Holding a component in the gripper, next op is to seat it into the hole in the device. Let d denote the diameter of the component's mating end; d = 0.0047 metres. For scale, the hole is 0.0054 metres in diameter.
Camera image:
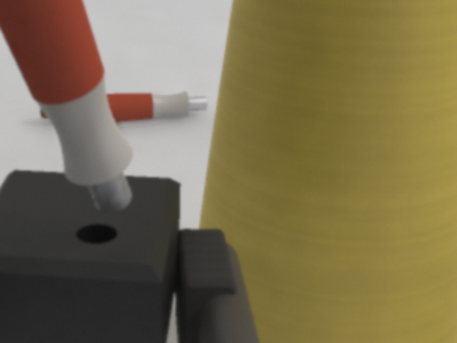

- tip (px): (114, 200)
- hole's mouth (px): (96, 233)
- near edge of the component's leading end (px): (115, 212)
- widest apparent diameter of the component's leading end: 37 px
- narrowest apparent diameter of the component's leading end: 24 px
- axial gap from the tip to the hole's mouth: 5.1 mm
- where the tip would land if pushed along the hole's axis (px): (114, 236)

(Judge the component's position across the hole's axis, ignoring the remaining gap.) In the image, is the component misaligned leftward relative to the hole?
No

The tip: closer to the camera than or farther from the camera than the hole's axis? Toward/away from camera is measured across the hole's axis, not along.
closer

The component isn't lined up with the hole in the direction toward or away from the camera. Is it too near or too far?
Too near

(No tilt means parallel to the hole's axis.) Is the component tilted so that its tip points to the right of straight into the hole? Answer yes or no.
yes

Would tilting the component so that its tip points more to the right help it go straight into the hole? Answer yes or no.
no

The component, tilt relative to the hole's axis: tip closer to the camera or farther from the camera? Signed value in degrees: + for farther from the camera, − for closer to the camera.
15
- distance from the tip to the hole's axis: 2.4 mm
